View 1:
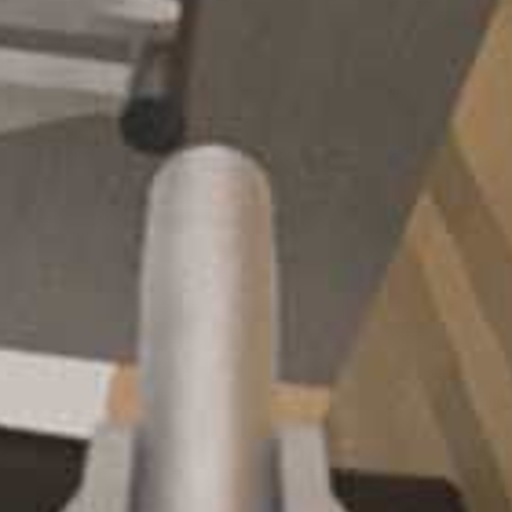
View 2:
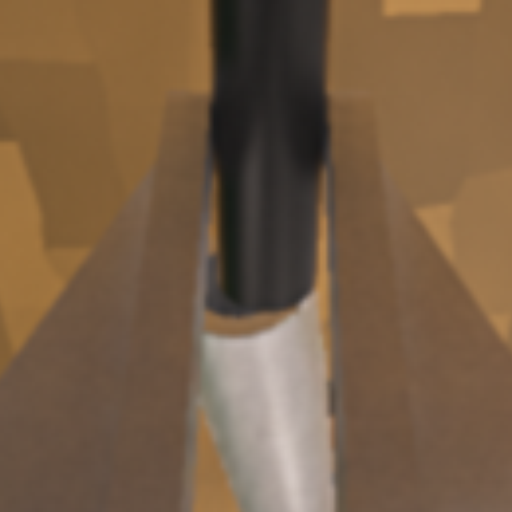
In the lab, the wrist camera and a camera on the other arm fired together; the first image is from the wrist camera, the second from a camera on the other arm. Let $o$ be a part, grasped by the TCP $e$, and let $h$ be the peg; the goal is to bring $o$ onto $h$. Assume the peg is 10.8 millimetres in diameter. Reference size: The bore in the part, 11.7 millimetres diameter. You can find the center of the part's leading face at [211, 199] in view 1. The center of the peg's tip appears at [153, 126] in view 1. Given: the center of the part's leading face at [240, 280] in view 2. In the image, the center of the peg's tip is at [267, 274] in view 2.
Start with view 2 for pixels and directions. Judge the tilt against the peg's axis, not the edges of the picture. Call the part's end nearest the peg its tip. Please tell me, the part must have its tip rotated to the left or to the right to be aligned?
To the right.

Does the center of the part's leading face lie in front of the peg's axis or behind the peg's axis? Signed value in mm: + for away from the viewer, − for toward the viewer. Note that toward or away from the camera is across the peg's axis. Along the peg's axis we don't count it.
+10.0

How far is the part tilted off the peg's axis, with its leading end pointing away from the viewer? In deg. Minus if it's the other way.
-1

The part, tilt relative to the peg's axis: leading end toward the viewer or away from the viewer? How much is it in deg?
toward, 1°

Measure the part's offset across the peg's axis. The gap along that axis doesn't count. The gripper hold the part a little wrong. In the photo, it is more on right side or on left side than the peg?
Left side

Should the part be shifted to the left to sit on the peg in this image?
No
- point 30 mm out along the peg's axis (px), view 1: [133, 247]
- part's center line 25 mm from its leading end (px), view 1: [209, 296]
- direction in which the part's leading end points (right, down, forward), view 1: [0.02, -0.54, 0.84]
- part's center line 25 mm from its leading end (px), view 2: [264, 396]
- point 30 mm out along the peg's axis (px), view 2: [265, 429]
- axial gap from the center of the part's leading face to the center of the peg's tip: 12.4 mm
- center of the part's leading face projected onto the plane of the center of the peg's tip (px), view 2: [239, 208]
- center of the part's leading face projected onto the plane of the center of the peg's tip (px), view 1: [214, 152]
